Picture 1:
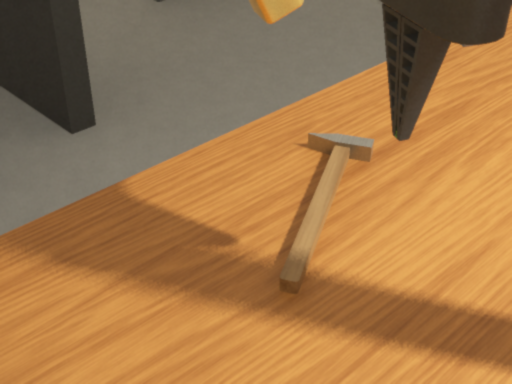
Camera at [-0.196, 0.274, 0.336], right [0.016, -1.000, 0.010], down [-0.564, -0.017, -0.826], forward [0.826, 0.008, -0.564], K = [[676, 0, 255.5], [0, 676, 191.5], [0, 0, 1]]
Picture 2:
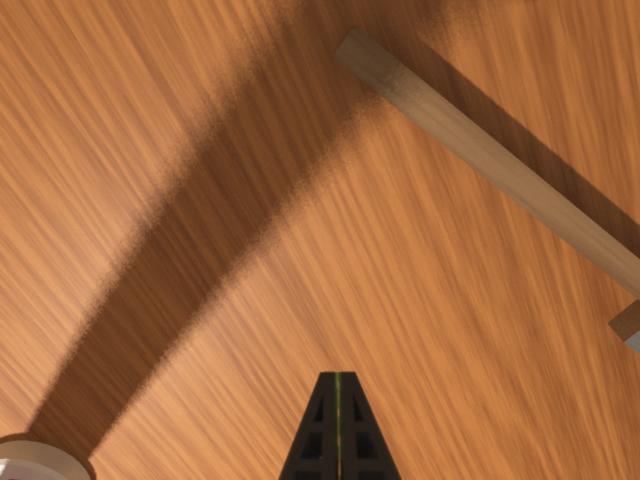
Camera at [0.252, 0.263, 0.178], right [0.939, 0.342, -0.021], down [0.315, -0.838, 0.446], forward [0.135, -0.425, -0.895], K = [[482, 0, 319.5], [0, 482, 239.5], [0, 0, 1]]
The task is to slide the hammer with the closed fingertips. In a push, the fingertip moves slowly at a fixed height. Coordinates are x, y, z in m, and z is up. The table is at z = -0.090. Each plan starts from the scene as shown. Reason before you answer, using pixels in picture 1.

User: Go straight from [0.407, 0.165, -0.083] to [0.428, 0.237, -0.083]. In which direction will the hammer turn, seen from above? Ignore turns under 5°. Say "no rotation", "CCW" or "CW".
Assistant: Center of mass: [341, 156]
Path: [361, 198] to [295, 187]
Looking along the push, its line passes 0.076 m left of the center of mass.
Pushing on the left turns it clockwise.
Answer: CW

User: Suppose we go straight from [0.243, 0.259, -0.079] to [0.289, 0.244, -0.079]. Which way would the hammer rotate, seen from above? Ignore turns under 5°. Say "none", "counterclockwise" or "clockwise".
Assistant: Center of mass: [341, 156]
Path: [276, 300] to [291, 266]
Looking along the push, its line passes 0.001 m right of the center of mass.
That leaves almost no lever to turn it.
Answer: none
